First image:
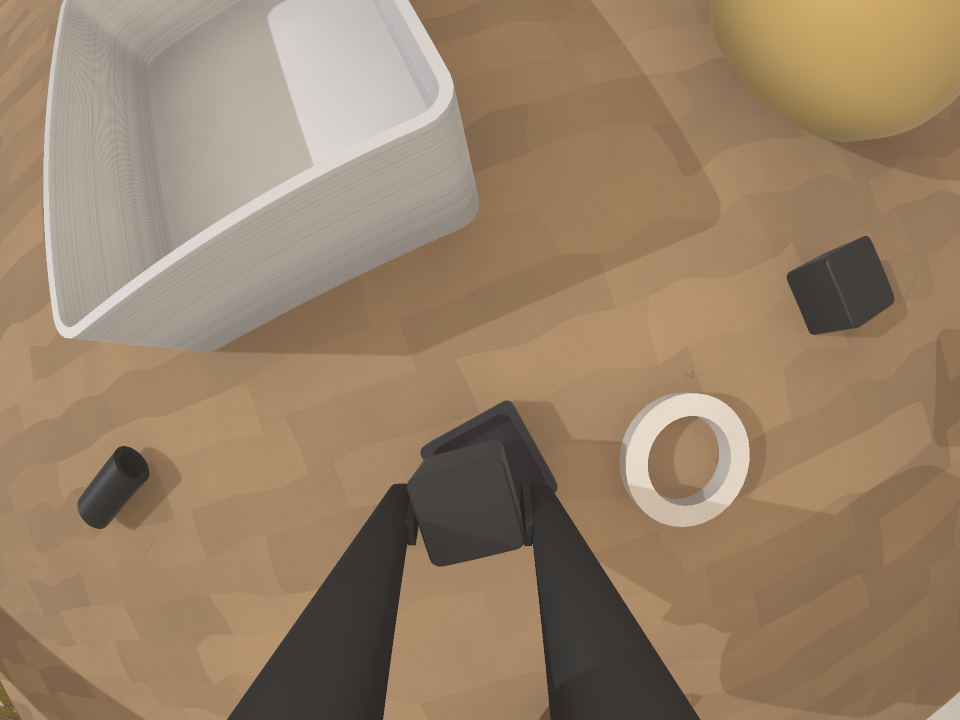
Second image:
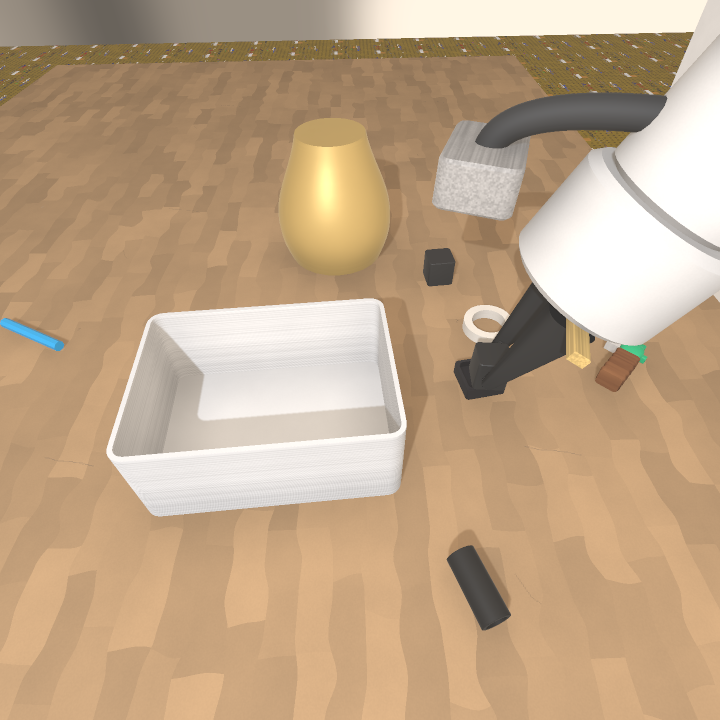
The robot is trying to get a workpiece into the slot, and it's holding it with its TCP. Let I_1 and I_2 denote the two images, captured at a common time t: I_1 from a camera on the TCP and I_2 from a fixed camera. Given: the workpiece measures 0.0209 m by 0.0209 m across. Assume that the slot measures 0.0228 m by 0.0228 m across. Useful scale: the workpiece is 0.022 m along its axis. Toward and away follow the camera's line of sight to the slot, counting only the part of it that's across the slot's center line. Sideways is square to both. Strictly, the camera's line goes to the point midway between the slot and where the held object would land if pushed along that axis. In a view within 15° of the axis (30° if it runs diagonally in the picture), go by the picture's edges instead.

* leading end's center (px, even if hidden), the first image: [471, 487]
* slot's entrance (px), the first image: [488, 470]
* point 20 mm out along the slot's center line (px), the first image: [483, 488]
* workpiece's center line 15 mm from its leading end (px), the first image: [468, 504]
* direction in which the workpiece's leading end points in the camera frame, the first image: [0.03, 0.00, 1.00]
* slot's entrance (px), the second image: [480, 372]
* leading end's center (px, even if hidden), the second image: [486, 378]
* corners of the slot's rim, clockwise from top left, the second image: [458, 362], [490, 357], [503, 383], [470, 388]
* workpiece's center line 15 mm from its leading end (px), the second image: [491, 362]
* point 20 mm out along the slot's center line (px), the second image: [485, 352]
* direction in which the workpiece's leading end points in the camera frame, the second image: [-0.03, 0.71, 0.70]
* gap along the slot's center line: 0.8 mm
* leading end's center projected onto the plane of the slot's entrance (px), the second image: [486, 379]
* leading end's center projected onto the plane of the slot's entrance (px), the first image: [471, 486]
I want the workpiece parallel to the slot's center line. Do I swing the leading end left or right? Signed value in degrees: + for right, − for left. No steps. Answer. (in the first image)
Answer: +2
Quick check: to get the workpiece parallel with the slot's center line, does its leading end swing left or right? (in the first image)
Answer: right
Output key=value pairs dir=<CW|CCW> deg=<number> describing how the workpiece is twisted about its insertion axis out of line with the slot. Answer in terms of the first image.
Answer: dir=CW deg=14
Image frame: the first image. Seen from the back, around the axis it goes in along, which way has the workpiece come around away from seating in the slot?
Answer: Clockwise
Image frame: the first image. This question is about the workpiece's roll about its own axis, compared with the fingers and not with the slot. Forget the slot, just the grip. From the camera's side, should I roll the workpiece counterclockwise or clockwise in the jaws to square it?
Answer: clockwise
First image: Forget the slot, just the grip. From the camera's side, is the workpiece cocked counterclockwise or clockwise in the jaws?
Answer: counterclockwise
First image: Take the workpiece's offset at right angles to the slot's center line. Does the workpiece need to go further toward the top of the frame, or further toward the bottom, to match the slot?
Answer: Further toward the top
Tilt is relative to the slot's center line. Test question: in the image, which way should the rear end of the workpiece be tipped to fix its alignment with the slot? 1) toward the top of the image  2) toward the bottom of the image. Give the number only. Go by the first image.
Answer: 1
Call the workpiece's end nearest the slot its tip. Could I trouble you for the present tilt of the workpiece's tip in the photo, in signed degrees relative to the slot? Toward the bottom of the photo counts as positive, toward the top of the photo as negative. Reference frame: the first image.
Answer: -2°
